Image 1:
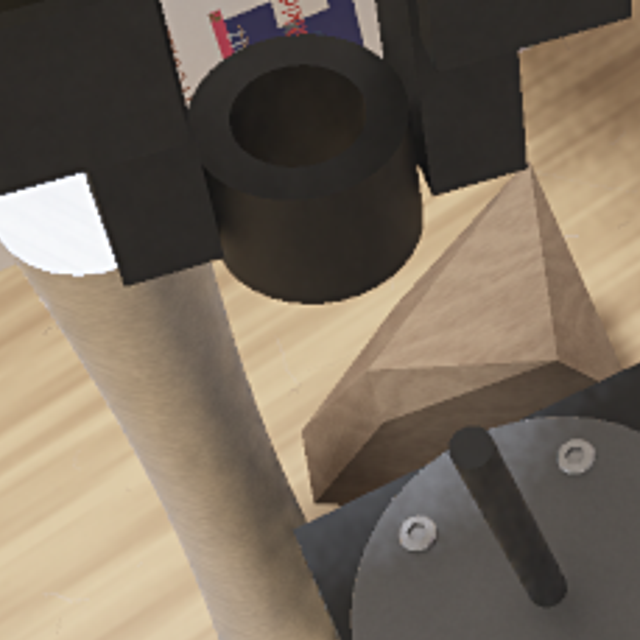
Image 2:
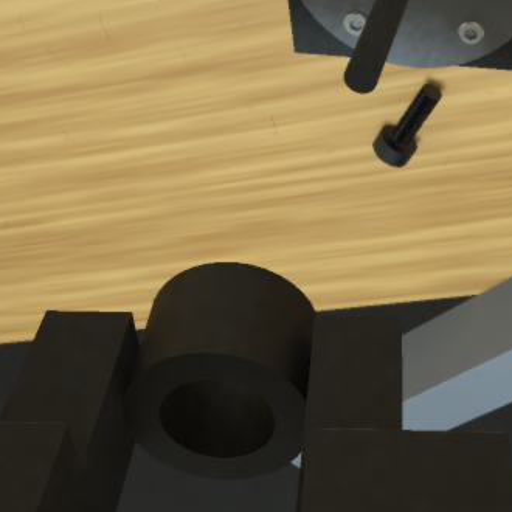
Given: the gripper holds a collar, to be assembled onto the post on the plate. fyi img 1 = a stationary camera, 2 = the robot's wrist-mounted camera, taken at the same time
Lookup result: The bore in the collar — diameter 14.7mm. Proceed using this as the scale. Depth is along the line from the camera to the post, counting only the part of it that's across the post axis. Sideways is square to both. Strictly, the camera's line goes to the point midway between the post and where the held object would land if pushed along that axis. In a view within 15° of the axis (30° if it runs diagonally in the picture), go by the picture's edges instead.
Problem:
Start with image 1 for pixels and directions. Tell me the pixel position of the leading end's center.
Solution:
[319, 223]
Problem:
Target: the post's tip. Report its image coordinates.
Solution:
[471, 447]
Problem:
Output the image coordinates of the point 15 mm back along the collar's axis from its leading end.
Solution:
[301, 131]
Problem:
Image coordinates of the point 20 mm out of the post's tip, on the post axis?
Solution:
[437, 384]
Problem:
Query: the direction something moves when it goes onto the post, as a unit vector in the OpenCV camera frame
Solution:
[0.13, 0.32, 0.94]
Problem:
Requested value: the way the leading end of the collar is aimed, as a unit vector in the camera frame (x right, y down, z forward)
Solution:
[-0.01, 0.50, 0.86]
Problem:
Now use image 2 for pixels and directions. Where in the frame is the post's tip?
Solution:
[360, 79]
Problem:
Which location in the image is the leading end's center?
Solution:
[235, 326]
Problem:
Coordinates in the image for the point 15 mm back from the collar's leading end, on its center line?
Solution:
[220, 405]
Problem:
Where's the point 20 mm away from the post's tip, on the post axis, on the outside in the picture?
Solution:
[333, 145]
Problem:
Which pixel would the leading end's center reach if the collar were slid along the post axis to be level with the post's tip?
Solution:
[343, 72]
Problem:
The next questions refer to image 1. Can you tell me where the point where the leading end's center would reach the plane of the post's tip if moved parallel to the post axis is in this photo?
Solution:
[447, 450]
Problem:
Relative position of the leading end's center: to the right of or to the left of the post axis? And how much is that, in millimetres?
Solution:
Left, 3.1 mm
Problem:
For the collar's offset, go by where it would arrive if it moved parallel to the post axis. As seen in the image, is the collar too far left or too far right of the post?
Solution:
Too far left
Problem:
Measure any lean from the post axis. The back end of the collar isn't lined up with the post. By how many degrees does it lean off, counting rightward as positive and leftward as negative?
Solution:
+12°
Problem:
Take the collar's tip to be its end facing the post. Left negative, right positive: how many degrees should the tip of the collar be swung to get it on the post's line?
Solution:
12°
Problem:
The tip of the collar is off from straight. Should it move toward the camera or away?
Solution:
away
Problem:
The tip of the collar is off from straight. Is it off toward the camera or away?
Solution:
toward
